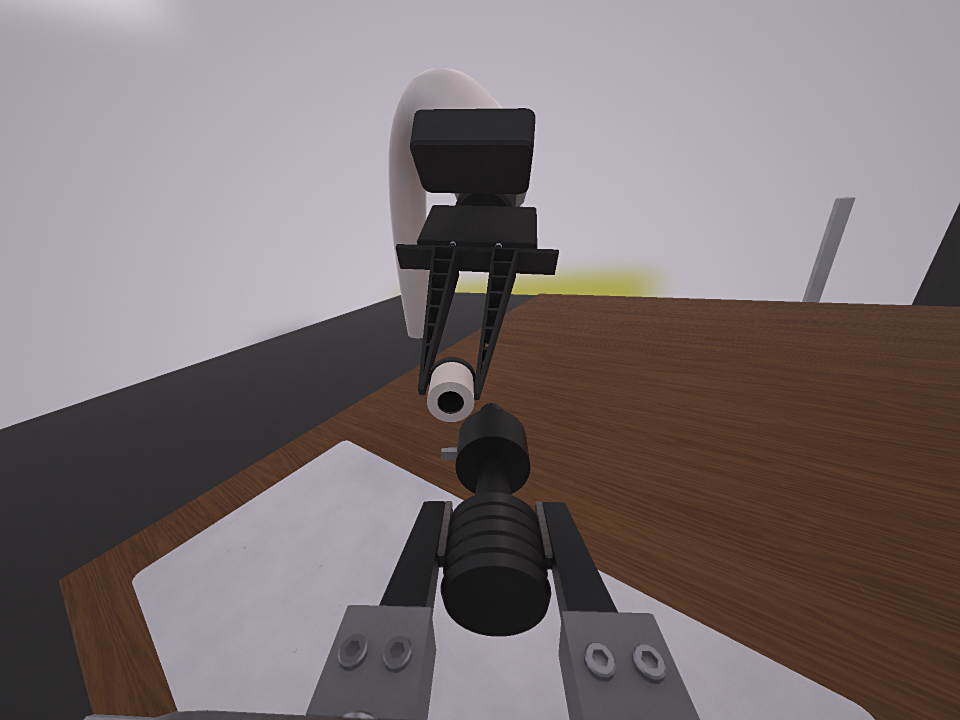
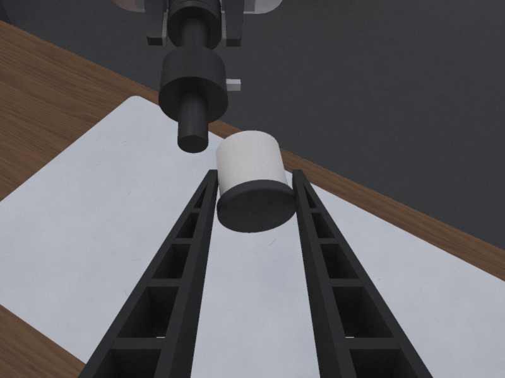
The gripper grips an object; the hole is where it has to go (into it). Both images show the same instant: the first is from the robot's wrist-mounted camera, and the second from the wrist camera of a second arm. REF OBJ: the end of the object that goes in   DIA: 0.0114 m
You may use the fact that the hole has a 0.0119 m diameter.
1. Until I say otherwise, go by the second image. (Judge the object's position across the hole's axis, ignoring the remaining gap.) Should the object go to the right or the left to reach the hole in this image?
The right

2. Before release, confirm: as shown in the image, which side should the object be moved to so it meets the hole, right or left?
Right

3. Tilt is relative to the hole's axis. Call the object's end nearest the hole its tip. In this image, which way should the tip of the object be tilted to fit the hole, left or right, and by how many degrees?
Right, 4 degrees

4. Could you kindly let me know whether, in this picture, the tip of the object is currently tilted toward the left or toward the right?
The tip is tilted toward the left.

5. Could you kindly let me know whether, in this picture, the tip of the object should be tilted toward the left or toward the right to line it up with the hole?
The tip should be tilted toward the right.

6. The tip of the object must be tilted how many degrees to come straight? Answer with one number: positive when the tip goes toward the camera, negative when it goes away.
+5°

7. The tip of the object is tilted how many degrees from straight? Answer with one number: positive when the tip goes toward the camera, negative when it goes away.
-5°
